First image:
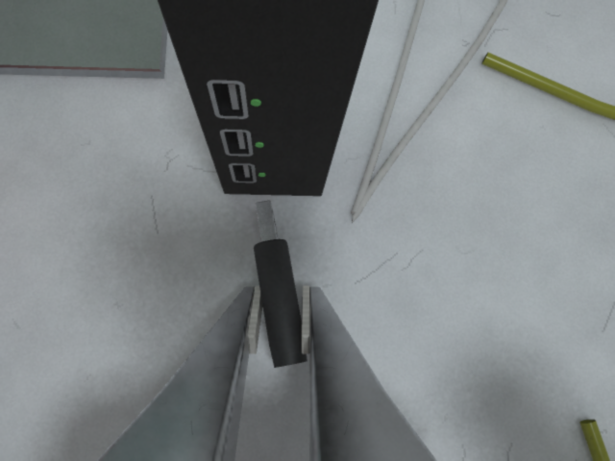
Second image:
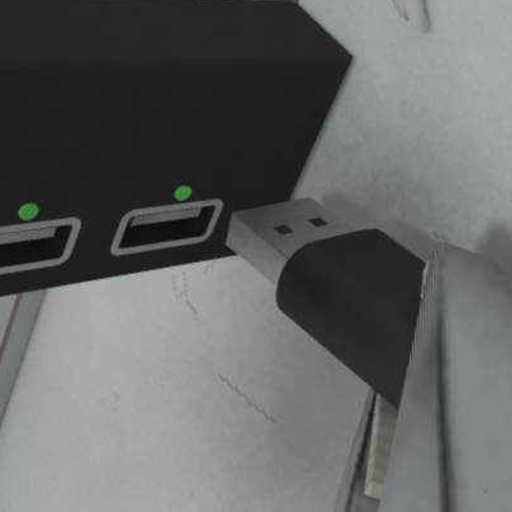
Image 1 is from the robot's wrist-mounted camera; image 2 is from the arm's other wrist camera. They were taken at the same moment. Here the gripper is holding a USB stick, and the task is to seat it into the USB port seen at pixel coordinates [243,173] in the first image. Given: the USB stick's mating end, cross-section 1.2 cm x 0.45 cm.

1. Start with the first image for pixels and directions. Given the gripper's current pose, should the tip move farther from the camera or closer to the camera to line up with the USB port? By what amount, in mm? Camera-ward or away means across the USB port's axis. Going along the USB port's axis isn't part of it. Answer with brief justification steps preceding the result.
The first image: tip at (264, 207), USB port at (243, 173)
The second image: tip at (268, 219), USB port at (168, 226)
Let g be the gap along the axis, d the offset away from the first image's camera, and s the offset to the right in the first image
s ≈ 6.4 mm
In the first image it looks 9.6 mm out along the axis: 0.93 g + 0.36 d - 0.01 s = 9.6
In the second image it looks 9.6 mm across the axis (right is positive): 0.66 d + 0.75 s = 9.6
Solving: g = 7.6 mm, d = 7.3 mm
Final answer: 7.3 mm closer
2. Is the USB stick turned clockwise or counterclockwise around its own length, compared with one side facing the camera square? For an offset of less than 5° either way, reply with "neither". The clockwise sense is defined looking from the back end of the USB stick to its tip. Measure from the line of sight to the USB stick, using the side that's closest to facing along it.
neither
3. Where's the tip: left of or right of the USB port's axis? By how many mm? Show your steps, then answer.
Tip at (264, 207), USB port at (243, 173)
Gap along the axis ≈ 7.5 mm
Pushed straight in, it lands at (265, 183)
Its miss has a component of 22.2 px right
Scale that way ≈ 3.45 px/mm
Offset = 22.2 / 3.45 = 6.4 mm
Final answer: 6.4 mm right
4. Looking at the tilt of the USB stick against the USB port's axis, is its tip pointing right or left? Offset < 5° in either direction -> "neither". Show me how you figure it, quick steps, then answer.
Tip at (264, 207)
30 mm back along its center line: (281, 307)
If it were straight, that would be at (261, 309)
The difference has a component of 19.5 px right
At about 3.56 px/mm, that's 19.5 / 3.56 = 5.5 mm
Its back end leans asin(5.5 / 30) = 11° that way, so its tip points left
Final answer: left
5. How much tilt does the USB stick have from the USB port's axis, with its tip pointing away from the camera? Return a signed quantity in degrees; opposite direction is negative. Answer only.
1
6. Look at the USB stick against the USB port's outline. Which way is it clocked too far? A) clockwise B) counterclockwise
B
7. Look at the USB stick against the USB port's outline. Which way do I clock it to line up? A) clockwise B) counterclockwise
A
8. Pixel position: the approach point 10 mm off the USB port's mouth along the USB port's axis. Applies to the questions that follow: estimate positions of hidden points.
(241, 207)
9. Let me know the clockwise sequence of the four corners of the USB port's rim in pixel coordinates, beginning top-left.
(232, 164), (251, 165), (253, 181), (236, 181)
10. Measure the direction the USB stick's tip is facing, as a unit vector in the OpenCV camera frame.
[-0.18, -0.95, 0.24]
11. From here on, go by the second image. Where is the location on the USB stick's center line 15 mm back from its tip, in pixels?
(347, 281)
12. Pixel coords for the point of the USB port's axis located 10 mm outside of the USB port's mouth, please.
(212, 279)
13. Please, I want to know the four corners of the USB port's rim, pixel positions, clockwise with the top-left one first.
(129, 216), (217, 204), (204, 235), (116, 249)
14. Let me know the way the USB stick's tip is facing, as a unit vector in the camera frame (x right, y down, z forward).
[-0.71, -0.45, 0.55]
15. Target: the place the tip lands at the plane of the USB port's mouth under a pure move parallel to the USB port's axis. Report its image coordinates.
(234, 181)
